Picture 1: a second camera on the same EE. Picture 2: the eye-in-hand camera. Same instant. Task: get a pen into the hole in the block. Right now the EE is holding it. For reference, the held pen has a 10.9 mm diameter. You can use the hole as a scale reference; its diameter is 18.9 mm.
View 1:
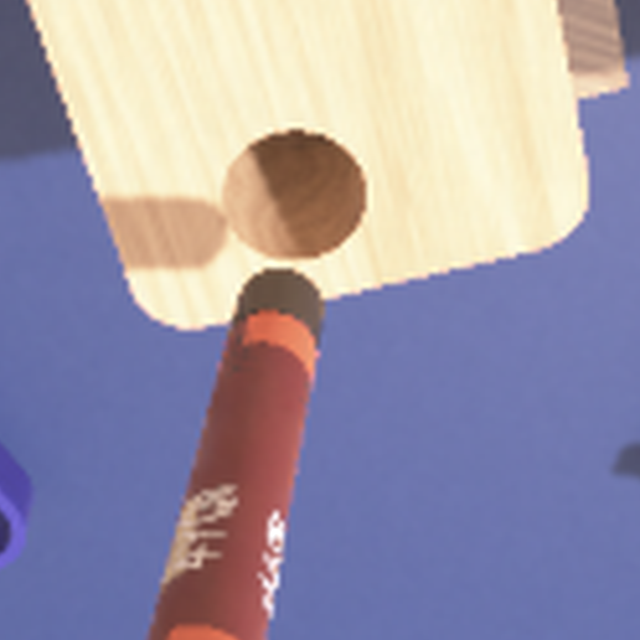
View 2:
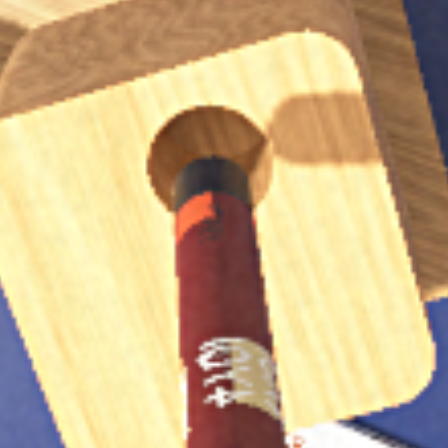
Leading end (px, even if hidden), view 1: (281, 304)
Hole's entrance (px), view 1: (294, 197)
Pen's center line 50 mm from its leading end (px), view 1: (232, 522)
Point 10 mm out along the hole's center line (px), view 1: (292, 235)
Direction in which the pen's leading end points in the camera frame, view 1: [0.17, -0.60, 0.78]
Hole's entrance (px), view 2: (210, 166)
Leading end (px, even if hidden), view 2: (211, 190)
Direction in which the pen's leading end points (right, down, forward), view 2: [-0.04, -0.55, 0.83]
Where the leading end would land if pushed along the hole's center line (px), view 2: (216, 143)
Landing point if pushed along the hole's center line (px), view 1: (285, 222)
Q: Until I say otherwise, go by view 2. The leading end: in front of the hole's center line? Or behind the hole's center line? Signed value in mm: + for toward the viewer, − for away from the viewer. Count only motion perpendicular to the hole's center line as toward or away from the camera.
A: 3.7
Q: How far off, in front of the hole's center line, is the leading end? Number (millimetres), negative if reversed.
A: 3.7
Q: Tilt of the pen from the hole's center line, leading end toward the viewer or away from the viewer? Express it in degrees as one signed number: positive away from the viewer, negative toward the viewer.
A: -4.1
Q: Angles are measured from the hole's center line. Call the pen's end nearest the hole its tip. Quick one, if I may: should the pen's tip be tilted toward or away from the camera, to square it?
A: Away
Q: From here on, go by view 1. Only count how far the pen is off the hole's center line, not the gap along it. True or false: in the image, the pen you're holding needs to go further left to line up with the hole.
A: False
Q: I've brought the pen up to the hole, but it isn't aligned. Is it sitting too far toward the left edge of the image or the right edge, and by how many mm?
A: The left edge, 0.9 mm
